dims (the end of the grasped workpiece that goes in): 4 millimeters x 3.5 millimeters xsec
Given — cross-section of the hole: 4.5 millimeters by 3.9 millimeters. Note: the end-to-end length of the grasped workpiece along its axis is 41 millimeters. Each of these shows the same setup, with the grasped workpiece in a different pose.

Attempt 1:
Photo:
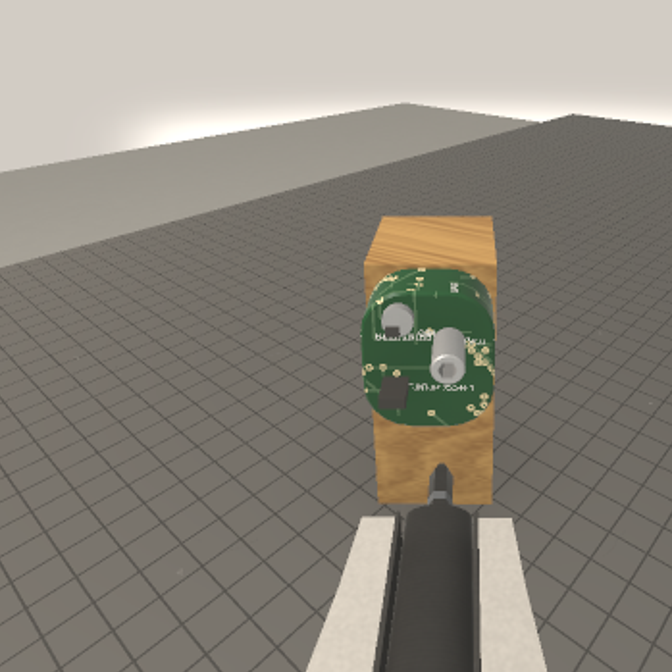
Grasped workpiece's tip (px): (441, 467)
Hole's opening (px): (447, 370)
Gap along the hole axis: 29.2 mm

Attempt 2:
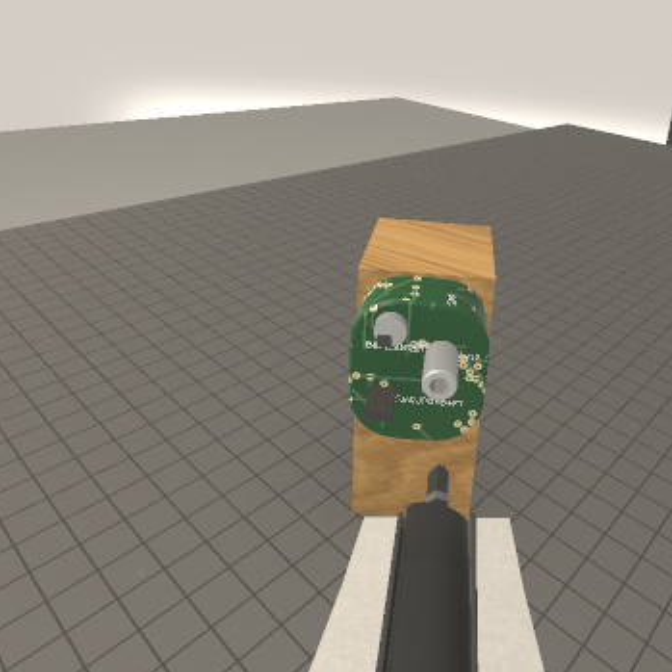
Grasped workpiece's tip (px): (439, 468)
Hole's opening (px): (439, 386)
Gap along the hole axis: 24.0 mm

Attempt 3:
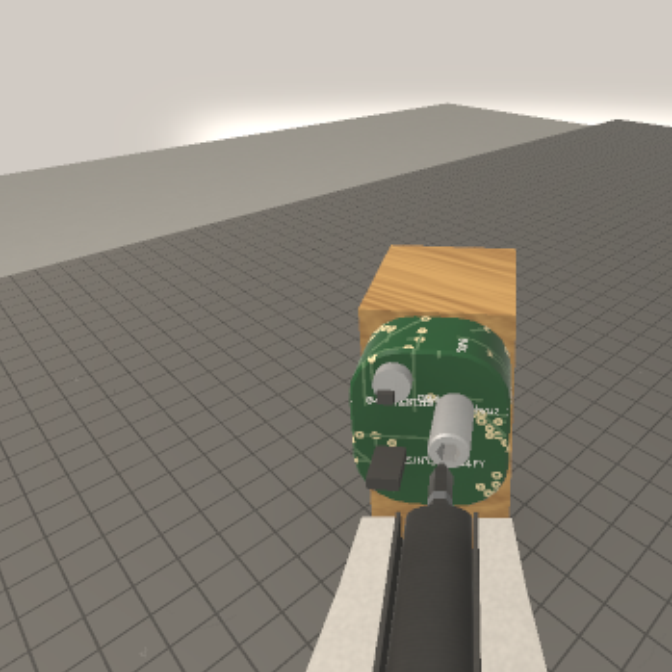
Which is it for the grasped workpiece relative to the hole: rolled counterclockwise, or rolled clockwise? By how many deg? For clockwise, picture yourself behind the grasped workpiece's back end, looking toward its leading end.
0.0°
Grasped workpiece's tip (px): (441, 467)
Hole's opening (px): (448, 452)
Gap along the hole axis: 2.9 mm

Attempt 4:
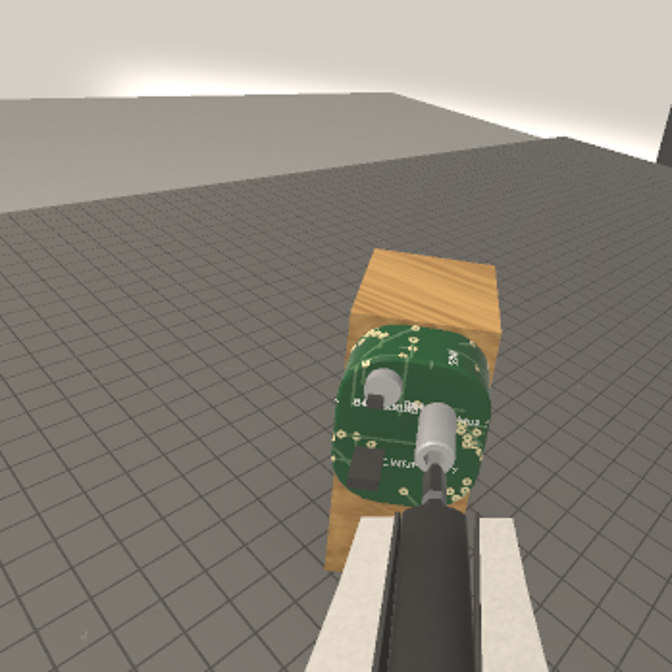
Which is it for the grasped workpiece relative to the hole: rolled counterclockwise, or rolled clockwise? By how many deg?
0.5° counterclockwise
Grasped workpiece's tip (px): (435, 467)
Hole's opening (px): (434, 459)
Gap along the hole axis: 7.4 mm

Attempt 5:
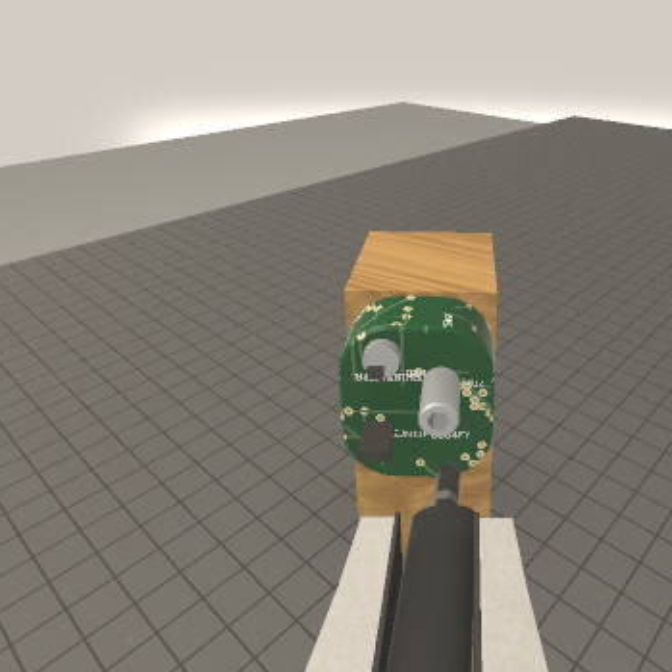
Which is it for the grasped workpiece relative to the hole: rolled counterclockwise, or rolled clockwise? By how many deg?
13.0° counterclockwise
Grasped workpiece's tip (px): (449, 465)
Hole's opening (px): (438, 421)
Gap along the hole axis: 9.2 mm

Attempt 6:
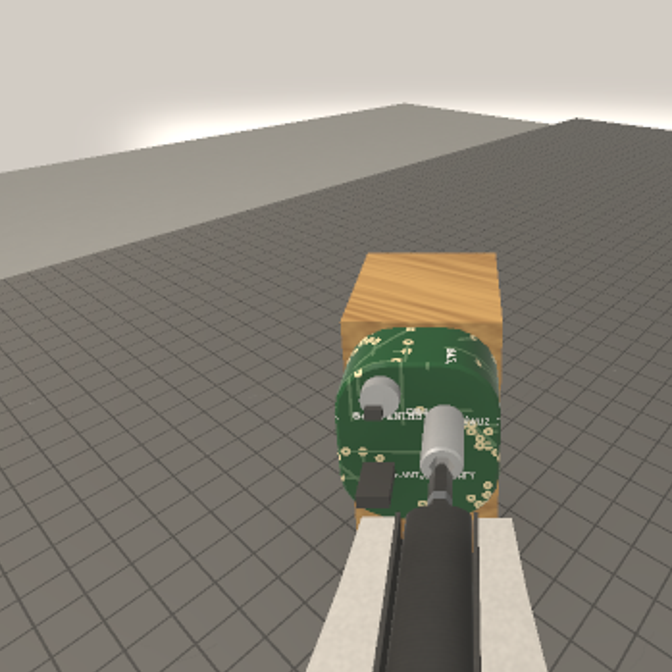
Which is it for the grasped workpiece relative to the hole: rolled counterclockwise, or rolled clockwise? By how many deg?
0.0°
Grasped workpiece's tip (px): (441, 467)
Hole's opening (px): (441, 466)
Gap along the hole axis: 0.2 mm

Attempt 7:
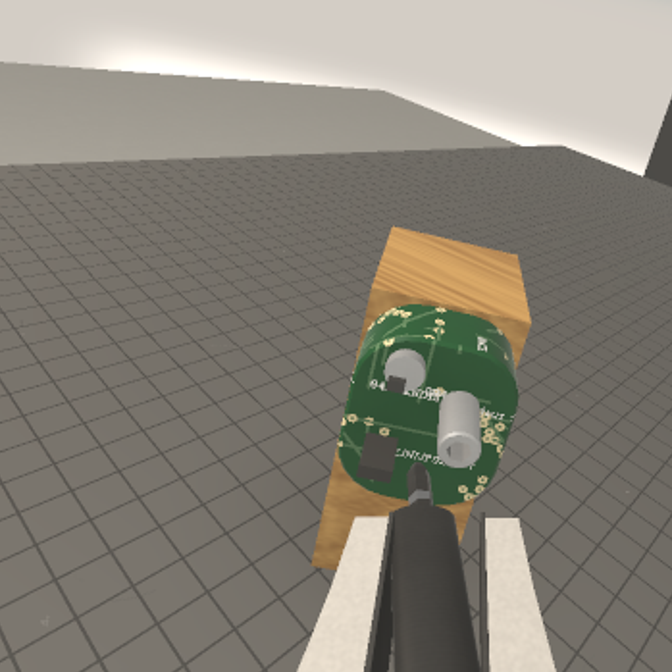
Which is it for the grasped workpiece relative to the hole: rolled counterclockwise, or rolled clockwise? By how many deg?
0.8° counterclockwise
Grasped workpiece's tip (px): (417, 466)
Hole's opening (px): (458, 451)
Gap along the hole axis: 0.3 mm

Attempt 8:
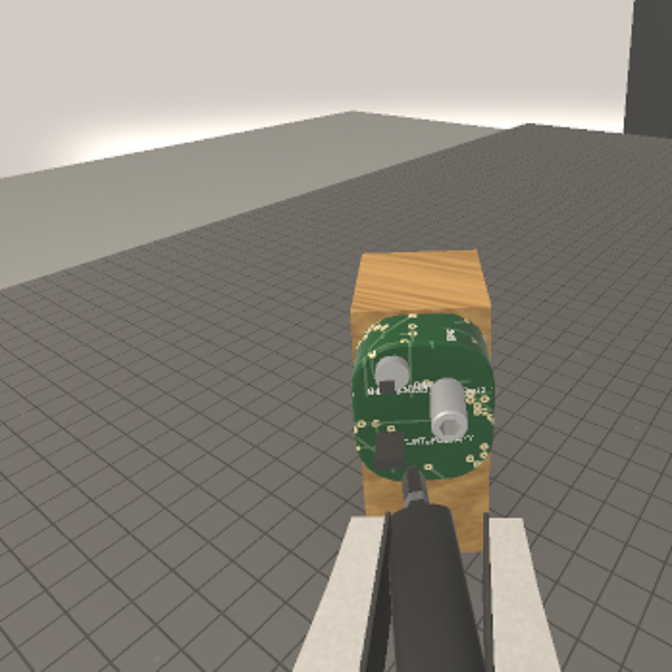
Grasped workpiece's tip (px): (411, 469)
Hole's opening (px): (449, 427)
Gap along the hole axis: 18.1 mm
